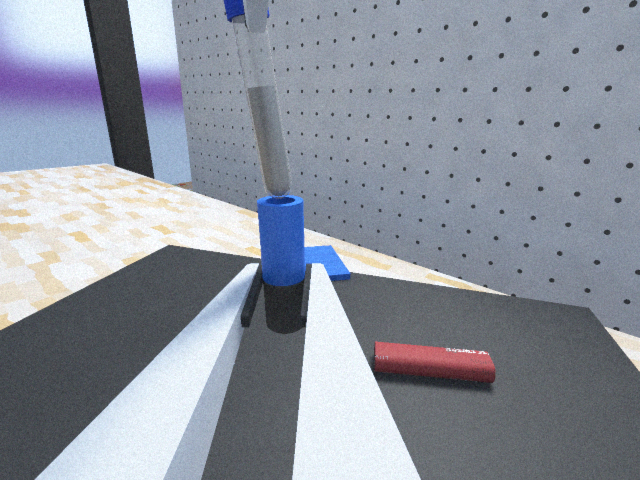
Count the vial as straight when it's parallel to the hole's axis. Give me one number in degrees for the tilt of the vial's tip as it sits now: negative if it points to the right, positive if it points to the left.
-7°
